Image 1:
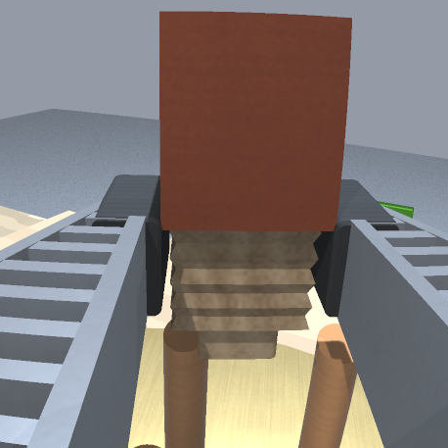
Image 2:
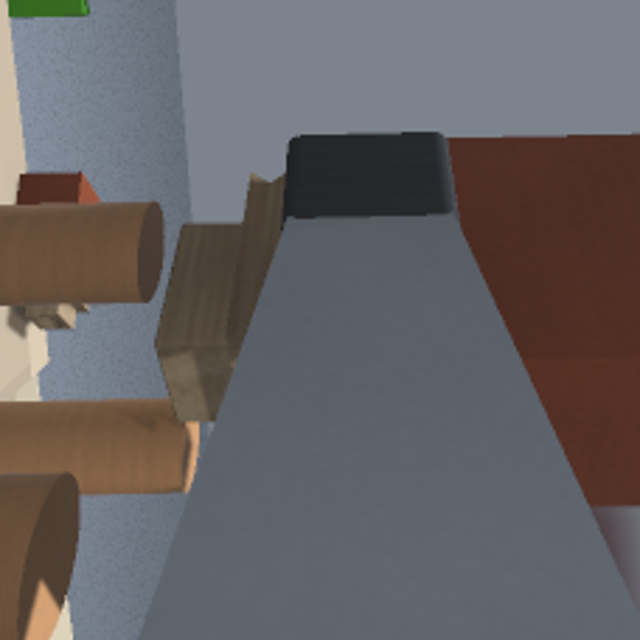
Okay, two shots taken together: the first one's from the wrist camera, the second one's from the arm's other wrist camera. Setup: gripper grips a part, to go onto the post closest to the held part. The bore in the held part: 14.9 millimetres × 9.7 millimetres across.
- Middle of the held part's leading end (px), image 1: [234, 330]
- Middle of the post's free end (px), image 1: [186, 331]
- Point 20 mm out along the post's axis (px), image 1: [187, 237]
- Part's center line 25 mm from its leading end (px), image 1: [240, 207]
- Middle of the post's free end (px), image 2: [151, 250]
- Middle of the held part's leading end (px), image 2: [179, 321]
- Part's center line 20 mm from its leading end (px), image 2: [357, 318]
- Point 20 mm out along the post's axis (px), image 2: [339, 246]
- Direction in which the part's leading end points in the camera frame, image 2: [-1.00, 0.02, 0.03]
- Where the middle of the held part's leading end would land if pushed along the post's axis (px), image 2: [164, 321]
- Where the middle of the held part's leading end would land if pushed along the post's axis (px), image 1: [233, 337]
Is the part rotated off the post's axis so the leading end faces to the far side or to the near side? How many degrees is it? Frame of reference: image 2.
1 degree to the far side
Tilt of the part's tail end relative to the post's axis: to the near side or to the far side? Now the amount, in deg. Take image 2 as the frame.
1 degree to the near side
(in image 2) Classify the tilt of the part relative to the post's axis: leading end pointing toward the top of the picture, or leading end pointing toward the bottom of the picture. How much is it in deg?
0 degrees
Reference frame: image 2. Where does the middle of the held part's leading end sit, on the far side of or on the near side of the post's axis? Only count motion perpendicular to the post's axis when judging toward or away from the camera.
Far side
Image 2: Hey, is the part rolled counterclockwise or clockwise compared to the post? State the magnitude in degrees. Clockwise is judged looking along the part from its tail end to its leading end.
8 degrees counterclockwise
